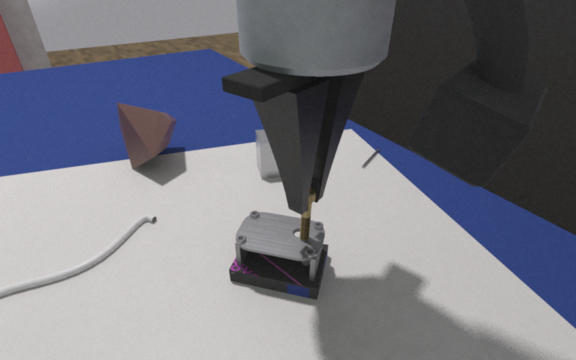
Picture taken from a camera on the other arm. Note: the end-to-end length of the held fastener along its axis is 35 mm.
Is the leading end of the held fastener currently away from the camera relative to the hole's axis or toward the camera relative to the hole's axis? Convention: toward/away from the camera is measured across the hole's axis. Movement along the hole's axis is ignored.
Toward

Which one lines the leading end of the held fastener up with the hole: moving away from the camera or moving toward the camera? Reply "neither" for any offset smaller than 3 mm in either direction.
Away

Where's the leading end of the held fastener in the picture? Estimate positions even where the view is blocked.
(304, 237)

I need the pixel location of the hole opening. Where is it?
(299, 232)

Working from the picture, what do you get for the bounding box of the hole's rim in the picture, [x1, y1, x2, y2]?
[294, 229, 304, 236]

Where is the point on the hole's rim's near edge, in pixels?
(299, 236)

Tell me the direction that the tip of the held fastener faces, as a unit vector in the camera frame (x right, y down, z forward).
[-0.04, 0.86, 0.51]

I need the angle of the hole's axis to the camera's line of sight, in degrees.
48

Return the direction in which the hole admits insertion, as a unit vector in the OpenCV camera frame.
[-0.01, 0.84, 0.54]

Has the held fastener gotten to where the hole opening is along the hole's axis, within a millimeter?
Yes

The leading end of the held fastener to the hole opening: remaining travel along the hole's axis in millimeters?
0.3 mm

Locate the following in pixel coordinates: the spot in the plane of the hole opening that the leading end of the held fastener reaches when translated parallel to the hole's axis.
(304, 238)

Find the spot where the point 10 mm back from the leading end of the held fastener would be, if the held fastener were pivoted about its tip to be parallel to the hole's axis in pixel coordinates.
(304, 225)

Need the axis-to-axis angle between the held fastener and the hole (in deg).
3
